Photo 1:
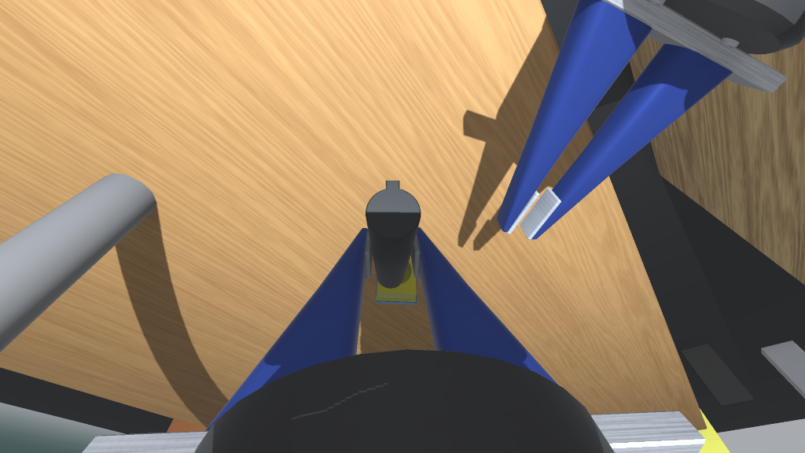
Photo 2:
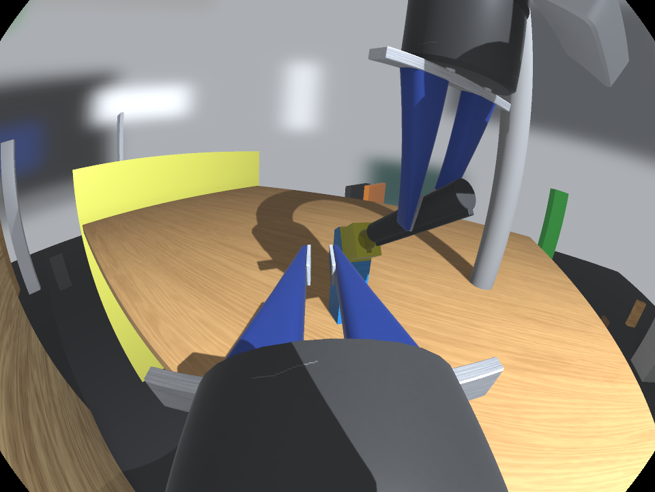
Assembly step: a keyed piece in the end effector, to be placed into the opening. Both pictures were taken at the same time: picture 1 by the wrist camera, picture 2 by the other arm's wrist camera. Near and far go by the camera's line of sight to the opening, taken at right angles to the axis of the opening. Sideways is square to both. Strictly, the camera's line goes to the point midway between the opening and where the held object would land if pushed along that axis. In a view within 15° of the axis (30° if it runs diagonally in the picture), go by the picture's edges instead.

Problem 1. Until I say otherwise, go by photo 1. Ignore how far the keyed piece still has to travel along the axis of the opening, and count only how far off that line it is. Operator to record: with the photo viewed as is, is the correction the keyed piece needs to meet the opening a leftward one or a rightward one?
Rightward

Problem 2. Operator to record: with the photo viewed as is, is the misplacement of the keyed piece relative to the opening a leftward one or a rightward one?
Leftward

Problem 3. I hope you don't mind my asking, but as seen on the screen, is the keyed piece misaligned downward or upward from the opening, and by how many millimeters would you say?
Downward, 4 mm

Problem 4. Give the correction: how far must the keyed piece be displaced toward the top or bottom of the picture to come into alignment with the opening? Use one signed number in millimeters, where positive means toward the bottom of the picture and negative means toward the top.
-4 mm

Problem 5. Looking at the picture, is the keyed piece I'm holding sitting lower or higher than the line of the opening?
lower

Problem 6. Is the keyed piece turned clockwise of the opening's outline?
No.

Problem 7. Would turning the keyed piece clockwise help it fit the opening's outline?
Yes.
